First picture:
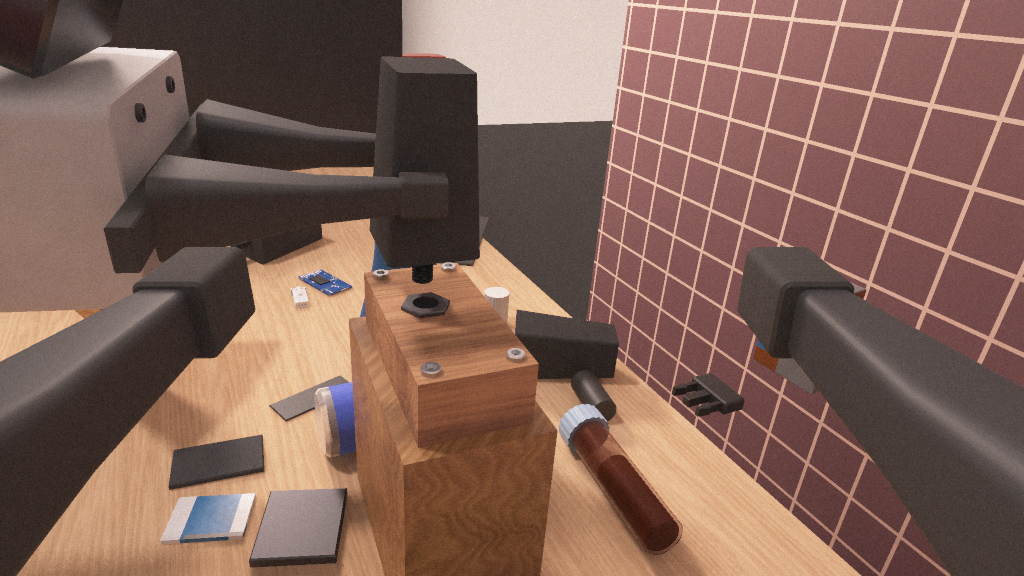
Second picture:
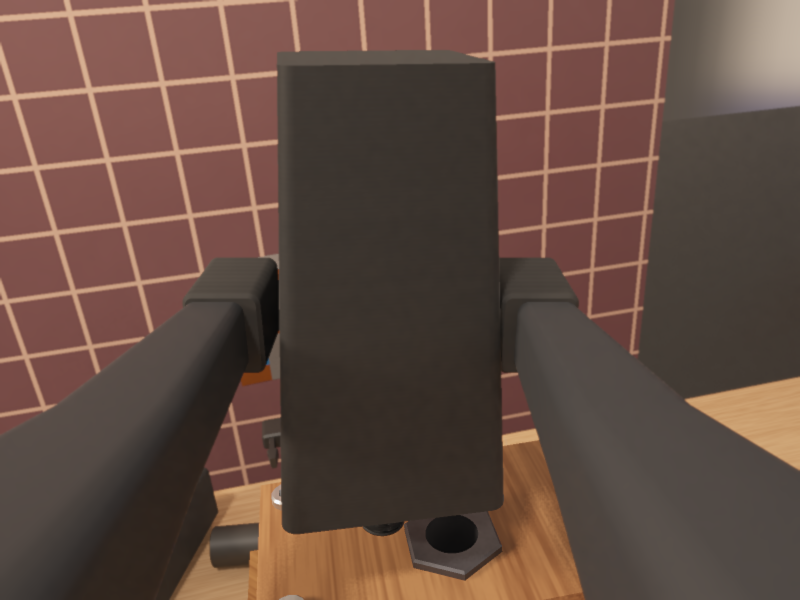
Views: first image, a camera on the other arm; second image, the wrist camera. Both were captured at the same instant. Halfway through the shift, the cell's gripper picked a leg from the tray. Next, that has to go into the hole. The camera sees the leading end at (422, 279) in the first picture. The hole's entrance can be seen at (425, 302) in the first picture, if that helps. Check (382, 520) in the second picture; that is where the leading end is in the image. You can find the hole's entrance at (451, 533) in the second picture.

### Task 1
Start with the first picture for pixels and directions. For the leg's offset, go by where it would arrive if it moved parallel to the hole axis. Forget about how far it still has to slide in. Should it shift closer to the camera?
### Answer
Yes
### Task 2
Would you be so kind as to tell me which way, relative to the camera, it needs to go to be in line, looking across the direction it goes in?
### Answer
Toward the camera
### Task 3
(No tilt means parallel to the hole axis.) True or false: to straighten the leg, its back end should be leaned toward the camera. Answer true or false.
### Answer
false
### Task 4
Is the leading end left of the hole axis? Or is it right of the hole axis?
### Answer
left
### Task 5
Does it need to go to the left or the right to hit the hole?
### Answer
right
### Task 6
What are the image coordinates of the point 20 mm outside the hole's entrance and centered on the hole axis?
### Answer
(426, 250)
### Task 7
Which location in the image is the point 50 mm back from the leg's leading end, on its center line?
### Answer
(425, 147)
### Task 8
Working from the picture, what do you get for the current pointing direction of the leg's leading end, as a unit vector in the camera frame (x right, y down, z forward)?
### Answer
[-0.09, 0.87, 0.49]
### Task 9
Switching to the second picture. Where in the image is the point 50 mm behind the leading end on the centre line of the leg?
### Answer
(378, 250)
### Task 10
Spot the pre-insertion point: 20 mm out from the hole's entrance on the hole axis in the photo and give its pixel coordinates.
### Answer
(447, 440)
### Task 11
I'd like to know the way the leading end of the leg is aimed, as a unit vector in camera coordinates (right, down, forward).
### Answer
[0.00, 0.91, 0.41]
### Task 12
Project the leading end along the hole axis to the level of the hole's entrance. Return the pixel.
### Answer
(384, 536)
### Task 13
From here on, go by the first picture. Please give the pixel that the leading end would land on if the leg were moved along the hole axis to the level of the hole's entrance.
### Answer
(422, 287)
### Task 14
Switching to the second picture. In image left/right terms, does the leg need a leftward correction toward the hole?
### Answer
No
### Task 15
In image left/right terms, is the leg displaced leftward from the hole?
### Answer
Yes
